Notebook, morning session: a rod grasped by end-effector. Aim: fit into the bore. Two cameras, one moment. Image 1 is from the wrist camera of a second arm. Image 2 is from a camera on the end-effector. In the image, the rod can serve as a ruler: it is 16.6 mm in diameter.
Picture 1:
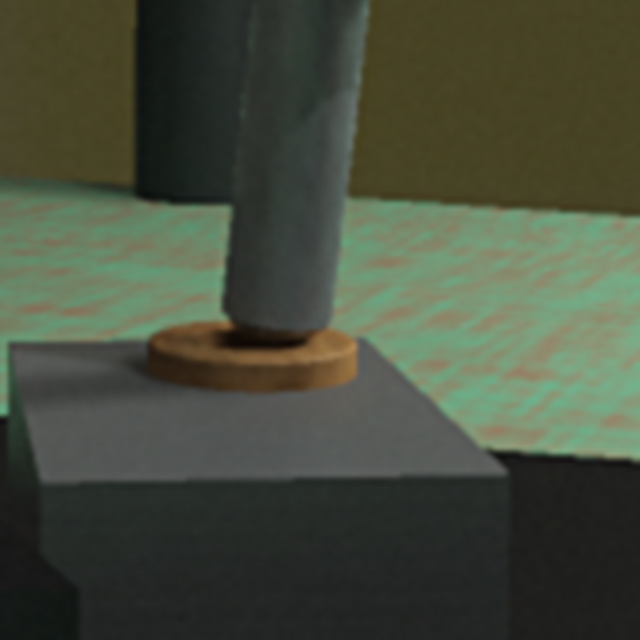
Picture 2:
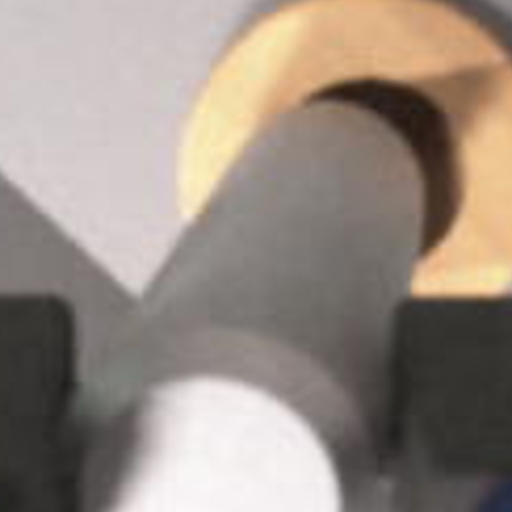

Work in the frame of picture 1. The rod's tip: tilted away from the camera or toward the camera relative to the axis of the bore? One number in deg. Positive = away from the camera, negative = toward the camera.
4.1
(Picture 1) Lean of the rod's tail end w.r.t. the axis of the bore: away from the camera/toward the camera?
Toward
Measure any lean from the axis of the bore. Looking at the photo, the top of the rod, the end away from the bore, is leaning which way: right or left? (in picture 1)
right
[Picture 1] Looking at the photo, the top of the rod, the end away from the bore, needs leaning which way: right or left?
left
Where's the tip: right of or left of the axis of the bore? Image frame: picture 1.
Right
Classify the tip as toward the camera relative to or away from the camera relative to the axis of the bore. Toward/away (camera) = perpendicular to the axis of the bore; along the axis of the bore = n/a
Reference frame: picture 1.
Toward
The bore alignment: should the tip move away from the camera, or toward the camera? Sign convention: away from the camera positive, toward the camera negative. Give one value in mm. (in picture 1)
1.2
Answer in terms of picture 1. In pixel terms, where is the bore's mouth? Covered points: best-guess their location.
[251, 339]
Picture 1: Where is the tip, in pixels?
[274, 327]
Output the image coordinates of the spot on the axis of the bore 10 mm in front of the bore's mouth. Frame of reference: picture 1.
[252, 273]
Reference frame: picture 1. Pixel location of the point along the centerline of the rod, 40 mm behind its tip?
[304, 62]
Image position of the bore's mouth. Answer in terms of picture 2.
[365, 179]
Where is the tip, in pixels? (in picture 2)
[325, 197]
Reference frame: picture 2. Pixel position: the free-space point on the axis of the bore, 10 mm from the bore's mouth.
[372, 205]
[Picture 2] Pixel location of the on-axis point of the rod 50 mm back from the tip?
[255, 381]
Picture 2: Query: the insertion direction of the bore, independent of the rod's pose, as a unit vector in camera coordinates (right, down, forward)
[0.00, -0.34, 0.94]
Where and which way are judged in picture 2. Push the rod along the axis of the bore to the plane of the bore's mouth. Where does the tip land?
[324, 191]
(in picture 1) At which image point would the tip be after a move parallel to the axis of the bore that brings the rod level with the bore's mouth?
[274, 341]
